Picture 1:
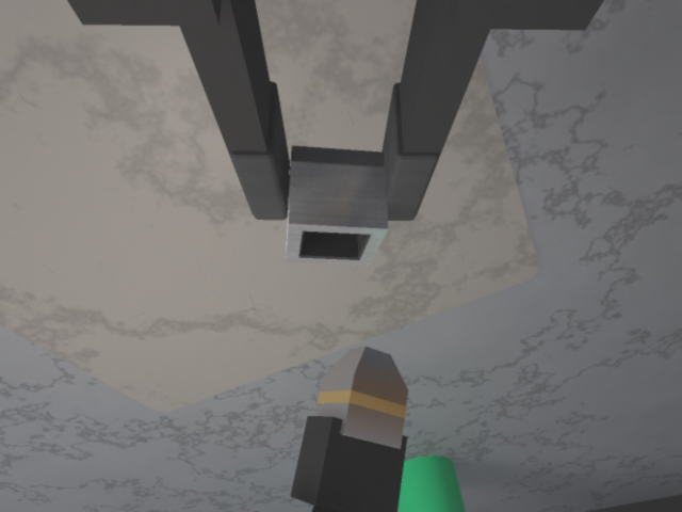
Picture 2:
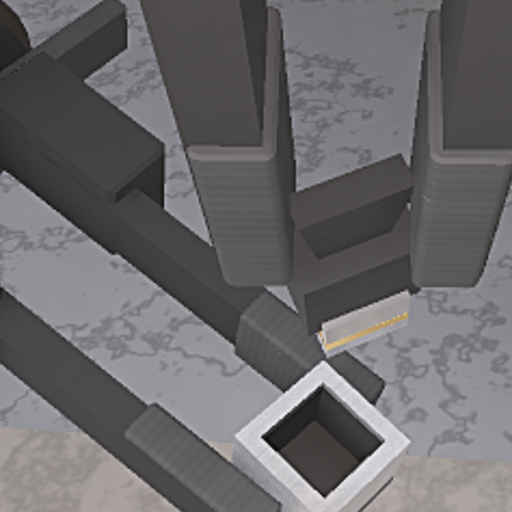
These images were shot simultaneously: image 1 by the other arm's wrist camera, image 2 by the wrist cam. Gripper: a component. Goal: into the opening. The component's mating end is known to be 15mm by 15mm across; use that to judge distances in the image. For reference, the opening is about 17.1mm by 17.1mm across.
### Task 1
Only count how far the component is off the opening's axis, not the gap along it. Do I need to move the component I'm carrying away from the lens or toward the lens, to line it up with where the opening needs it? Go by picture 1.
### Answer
I need to move it away from the lens.
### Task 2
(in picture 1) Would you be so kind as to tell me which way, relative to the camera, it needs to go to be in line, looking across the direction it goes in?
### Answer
Away from the camera
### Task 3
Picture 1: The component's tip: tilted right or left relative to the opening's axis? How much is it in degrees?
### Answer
12° right
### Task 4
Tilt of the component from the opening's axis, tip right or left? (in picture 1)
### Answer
Right
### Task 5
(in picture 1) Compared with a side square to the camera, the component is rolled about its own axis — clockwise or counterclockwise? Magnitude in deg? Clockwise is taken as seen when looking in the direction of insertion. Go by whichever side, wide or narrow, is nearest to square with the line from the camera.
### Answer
31° clockwise
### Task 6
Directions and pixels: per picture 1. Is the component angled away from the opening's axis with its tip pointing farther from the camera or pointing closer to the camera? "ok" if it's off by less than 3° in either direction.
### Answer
ok
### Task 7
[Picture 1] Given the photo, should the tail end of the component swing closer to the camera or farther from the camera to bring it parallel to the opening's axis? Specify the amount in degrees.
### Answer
1° farther
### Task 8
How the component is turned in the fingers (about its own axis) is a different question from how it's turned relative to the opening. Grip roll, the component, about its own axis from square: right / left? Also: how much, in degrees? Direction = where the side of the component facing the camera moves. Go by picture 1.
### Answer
24° left
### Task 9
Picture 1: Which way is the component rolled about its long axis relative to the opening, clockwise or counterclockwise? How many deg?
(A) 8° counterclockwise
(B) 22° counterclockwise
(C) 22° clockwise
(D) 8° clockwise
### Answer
C
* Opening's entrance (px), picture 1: (333, 246)
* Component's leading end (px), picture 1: (370, 351)
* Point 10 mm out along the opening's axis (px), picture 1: (333, 280)
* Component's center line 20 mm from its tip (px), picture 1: (355, 437)
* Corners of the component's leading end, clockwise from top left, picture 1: (349, 349), (365, 346), (390, 354), (374, 357)
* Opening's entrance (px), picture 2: (324, 438)
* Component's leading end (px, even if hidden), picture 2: (349, 320)
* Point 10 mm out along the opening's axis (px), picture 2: (329, 418)
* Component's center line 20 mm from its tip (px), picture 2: (350, 275)
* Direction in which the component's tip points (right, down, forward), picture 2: [-0.04, 0.34, 0.94]
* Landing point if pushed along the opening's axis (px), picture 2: (330, 393)
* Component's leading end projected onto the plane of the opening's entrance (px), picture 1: (366, 238)
